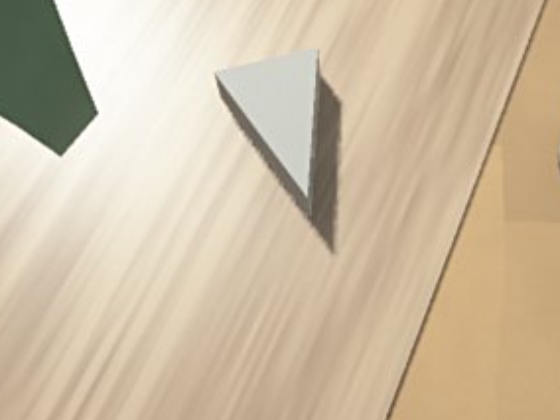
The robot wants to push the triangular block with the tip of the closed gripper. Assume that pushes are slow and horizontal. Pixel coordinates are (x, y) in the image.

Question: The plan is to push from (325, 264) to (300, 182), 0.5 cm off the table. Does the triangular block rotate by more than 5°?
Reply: No
